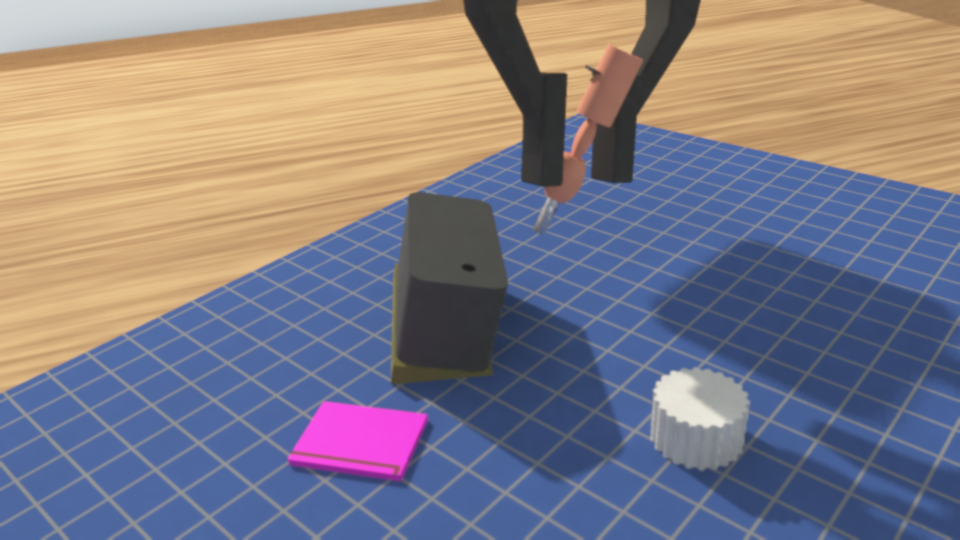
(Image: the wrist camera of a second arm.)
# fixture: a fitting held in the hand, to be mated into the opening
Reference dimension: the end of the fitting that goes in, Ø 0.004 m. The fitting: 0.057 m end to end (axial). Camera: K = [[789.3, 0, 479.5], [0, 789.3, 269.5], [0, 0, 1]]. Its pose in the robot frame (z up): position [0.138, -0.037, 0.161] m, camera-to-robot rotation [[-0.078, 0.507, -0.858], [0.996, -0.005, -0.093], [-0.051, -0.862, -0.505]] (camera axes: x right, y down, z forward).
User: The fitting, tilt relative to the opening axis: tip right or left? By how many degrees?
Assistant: 12.1° left

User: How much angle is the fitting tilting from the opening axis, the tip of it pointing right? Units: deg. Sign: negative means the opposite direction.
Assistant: -12.1
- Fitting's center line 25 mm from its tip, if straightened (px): (557, 155)
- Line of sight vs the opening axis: 61.3°

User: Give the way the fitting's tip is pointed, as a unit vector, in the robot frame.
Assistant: [0.18, -0.43, -0.88]
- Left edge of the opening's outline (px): (461, 266)
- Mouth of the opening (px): (468, 267)

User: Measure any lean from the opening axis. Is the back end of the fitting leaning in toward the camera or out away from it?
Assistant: away

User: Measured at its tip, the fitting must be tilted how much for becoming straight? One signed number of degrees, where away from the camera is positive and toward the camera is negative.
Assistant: +9.4°

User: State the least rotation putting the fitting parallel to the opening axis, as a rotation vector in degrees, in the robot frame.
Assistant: [13, 8, -1]

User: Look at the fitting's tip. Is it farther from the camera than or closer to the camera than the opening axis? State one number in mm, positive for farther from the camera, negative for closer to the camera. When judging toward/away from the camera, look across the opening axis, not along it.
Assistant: 12

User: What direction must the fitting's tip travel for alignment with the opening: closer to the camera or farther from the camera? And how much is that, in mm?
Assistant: 12 mm closer
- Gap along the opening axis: 11 mm
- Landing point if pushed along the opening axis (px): (531, 263)
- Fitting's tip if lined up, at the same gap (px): (475, 235)

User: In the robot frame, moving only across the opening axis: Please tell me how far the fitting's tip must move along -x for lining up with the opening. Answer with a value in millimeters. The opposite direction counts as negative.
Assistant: -11
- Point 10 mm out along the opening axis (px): (474, 238)
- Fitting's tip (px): (538, 231)
